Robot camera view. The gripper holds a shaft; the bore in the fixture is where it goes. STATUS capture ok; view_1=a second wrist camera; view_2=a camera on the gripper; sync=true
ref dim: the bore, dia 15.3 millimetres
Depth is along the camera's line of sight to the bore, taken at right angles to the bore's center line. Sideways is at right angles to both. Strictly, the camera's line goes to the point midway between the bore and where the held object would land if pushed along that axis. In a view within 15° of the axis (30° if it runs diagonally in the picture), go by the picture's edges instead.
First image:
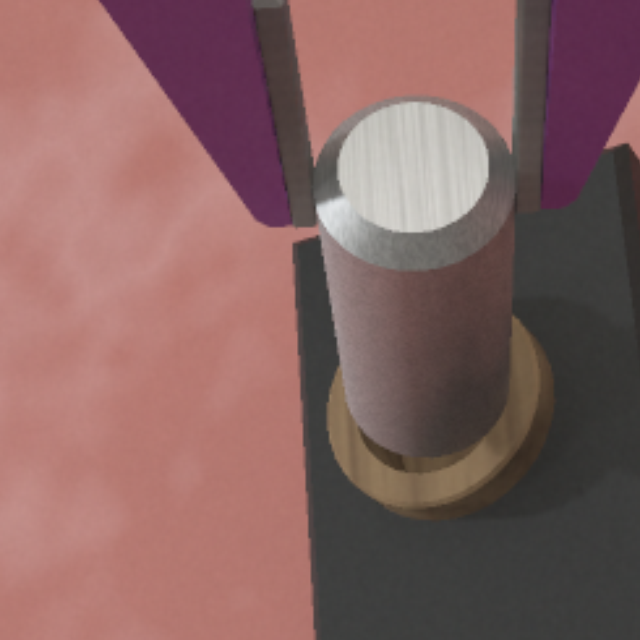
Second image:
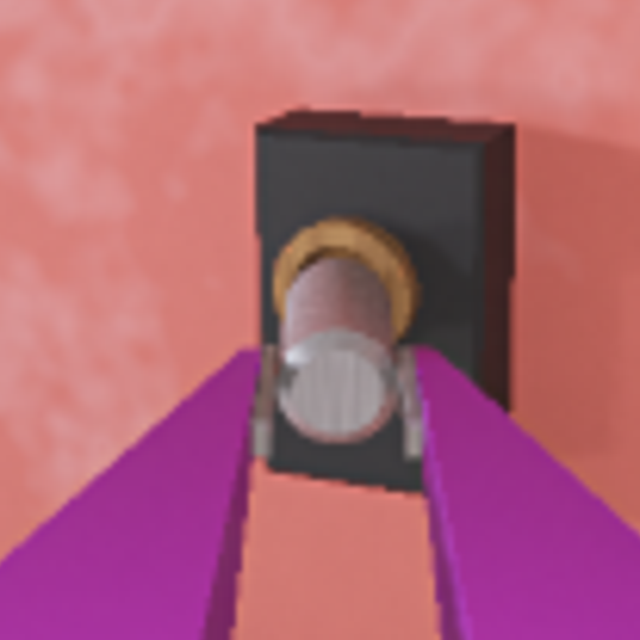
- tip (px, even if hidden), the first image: [427, 391]
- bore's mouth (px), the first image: [429, 395]
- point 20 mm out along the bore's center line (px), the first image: [331, 312]
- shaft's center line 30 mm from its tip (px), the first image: [416, 222]
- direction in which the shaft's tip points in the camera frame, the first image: [0.04, 0.36, 0.93]
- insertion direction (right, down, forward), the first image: [0.42, 0.29, 0.86]
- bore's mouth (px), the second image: [339, 295]
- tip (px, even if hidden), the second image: [338, 304]
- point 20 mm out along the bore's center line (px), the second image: [282, 336]
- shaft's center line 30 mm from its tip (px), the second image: [338, 371]
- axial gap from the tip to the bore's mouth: 2.3 mm
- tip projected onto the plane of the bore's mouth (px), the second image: [344, 300]
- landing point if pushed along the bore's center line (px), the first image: [437, 400]
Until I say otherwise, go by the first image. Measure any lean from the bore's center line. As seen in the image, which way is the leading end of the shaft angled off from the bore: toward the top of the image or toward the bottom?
bottom
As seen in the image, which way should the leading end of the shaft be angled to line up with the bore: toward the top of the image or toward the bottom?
top
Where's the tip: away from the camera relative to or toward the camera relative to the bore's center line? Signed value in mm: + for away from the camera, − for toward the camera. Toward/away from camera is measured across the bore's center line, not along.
-1.0
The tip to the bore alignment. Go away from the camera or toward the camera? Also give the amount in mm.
away, 1.0 mm
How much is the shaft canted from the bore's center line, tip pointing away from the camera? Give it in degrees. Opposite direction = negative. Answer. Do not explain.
14
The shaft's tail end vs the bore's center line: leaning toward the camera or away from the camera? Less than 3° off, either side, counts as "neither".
toward
